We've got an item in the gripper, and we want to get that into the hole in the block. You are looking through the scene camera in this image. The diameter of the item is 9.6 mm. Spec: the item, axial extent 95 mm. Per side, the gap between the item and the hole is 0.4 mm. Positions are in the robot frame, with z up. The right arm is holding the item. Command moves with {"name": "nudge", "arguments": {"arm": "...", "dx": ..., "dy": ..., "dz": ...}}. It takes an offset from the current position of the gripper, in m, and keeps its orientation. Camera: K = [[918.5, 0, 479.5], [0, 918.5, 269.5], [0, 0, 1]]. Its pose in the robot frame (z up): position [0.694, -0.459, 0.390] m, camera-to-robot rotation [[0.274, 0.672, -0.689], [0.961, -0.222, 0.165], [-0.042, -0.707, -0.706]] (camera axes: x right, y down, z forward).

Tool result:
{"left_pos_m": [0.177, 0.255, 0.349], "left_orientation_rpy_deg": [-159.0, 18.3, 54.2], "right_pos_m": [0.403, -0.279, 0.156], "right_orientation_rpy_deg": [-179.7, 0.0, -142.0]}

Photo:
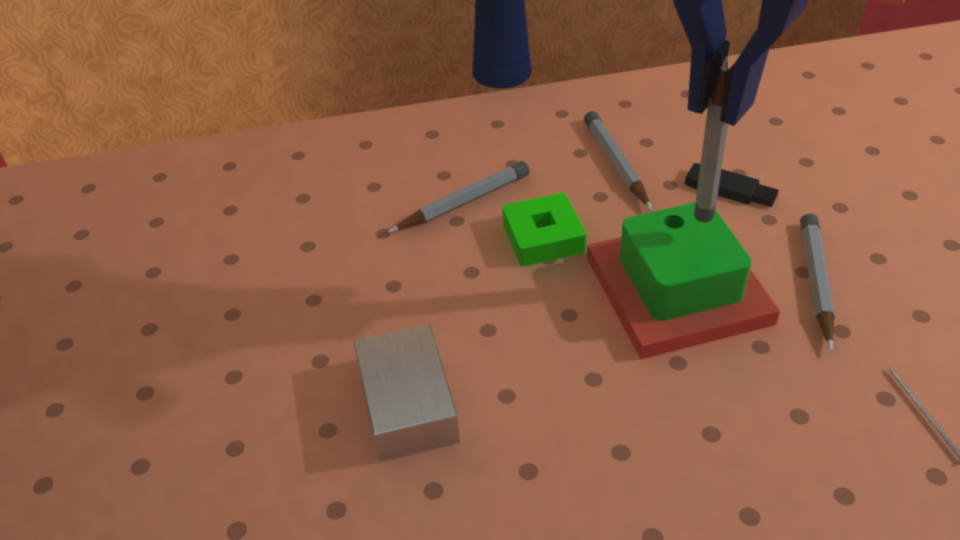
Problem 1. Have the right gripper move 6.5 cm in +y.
{"name": "nudge", "arguments": {"arm": "right", "dx": 0.000, "dy": 0.065, "dz": 0.000}}
